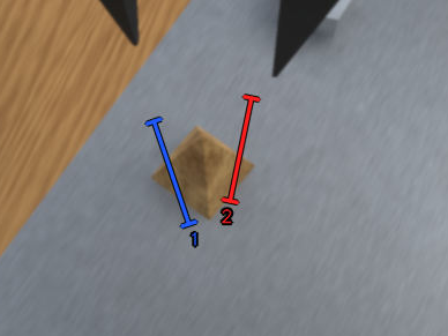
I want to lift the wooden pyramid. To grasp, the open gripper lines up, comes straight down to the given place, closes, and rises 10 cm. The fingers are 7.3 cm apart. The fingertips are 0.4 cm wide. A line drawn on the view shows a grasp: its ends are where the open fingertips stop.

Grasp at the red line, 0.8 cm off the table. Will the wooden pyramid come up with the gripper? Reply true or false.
false
